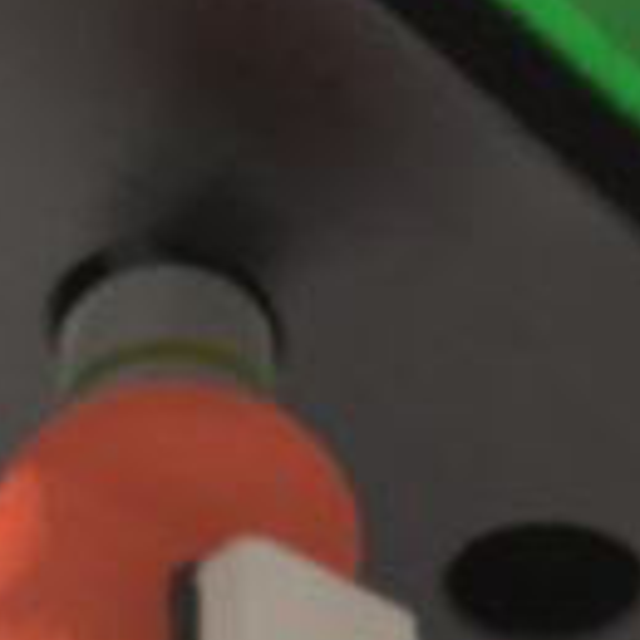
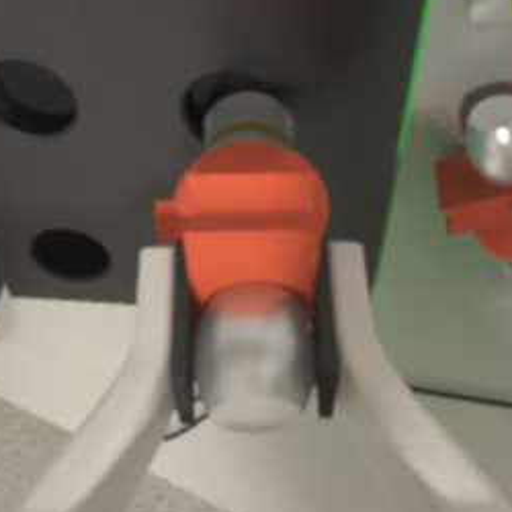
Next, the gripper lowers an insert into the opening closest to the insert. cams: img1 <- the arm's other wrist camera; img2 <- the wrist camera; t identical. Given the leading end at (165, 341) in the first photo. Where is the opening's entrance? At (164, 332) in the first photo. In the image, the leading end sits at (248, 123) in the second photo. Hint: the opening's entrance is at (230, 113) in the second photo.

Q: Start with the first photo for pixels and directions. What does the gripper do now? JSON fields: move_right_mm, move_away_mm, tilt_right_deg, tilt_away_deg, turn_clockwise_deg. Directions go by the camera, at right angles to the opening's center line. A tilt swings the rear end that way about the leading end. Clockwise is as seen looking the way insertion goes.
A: {"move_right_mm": -0.2, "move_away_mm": 5.0, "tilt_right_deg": -8, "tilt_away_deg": 2, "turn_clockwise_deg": 0}
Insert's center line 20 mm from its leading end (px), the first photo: (171, 525)
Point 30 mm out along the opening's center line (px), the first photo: (119, 608)
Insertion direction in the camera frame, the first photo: [0.10, -0.81, 0.57]
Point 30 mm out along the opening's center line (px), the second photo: (213, 217)
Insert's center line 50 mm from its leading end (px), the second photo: (254, 341)
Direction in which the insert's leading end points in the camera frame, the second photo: [-0.04, -0.81, 0.59]
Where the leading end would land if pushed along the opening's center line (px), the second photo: (250, 105)
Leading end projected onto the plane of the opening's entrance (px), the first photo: (173, 292)
